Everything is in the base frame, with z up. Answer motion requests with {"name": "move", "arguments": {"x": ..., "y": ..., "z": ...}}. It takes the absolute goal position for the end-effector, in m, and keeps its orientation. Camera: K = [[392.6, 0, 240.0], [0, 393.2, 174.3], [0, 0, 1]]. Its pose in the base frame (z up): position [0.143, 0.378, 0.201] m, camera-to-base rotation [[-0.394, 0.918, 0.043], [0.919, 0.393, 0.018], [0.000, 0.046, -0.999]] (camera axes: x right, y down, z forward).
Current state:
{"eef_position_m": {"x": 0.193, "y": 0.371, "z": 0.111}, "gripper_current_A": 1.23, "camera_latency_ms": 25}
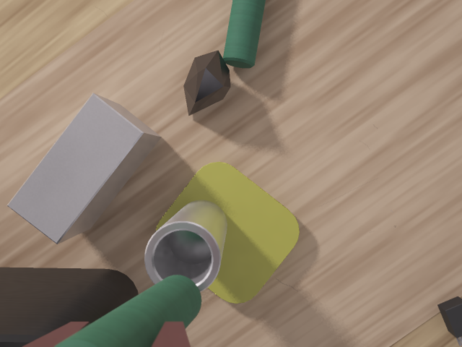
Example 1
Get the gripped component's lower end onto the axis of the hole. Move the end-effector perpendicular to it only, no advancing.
{"name": "move", "arguments": {"x": 0.182, "y": 0.367, "z": 0.111}}
